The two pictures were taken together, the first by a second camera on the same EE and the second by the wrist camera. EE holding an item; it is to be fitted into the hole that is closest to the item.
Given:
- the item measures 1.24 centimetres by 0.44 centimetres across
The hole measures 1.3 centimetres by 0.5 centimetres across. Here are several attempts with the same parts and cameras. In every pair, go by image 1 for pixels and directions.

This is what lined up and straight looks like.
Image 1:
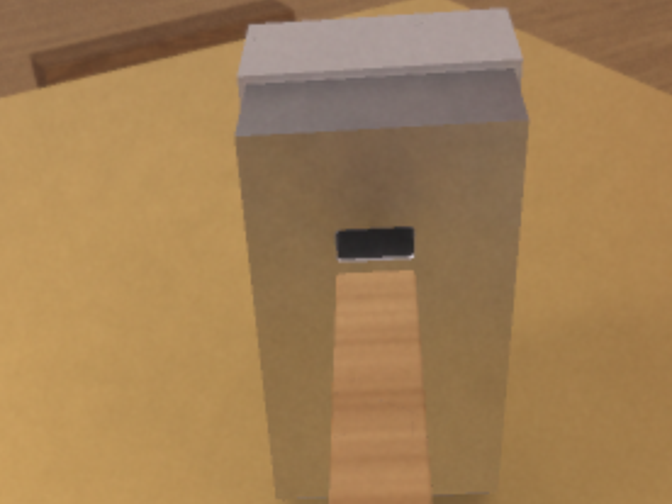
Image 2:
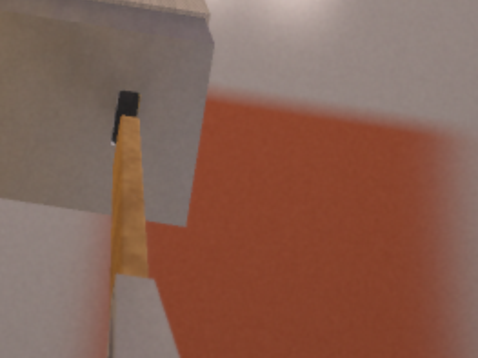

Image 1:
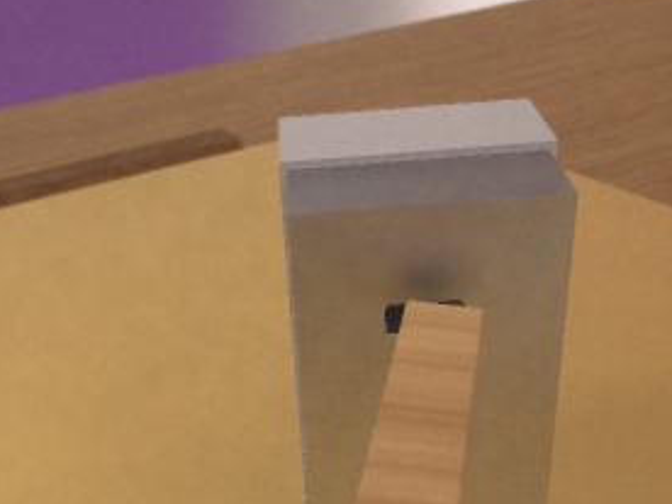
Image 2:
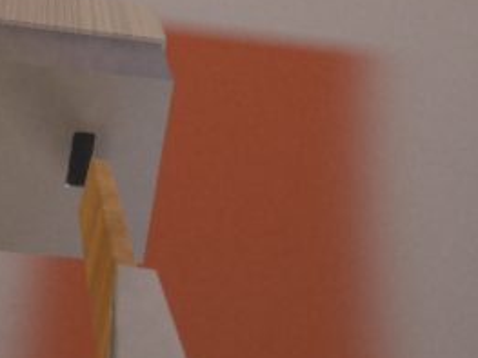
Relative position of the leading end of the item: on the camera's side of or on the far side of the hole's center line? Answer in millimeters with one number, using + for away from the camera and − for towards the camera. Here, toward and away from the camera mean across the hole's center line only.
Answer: -2
